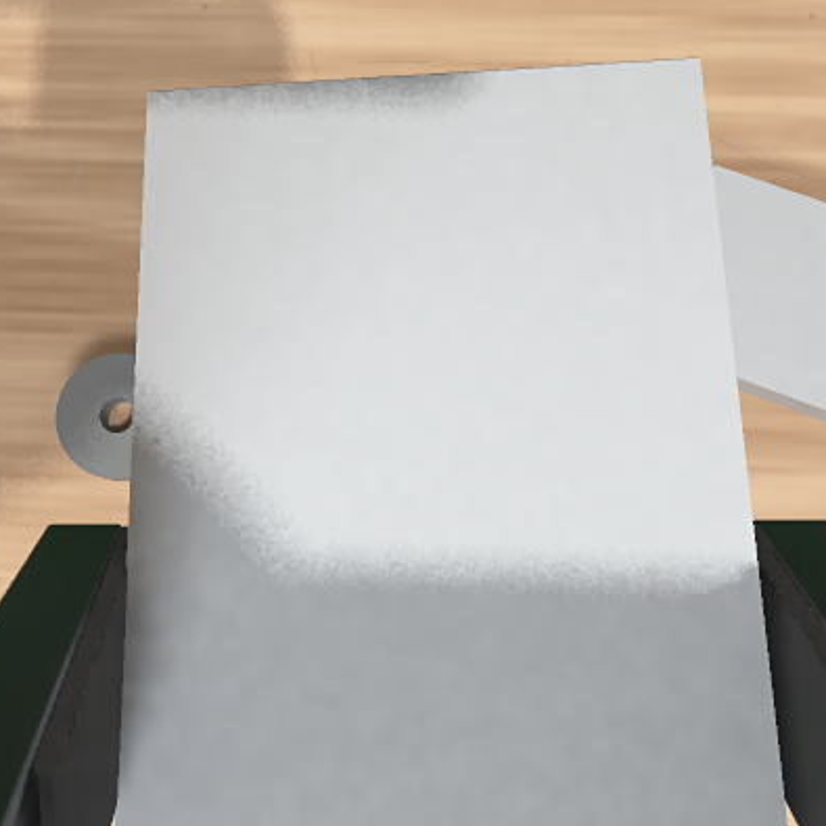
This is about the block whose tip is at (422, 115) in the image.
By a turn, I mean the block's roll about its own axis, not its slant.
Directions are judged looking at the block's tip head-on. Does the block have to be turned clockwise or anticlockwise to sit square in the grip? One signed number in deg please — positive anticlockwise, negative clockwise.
5
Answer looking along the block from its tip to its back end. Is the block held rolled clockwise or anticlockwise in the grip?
clockwise
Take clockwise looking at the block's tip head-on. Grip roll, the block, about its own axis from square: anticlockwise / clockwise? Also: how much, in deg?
5° clockwise
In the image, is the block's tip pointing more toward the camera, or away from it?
away
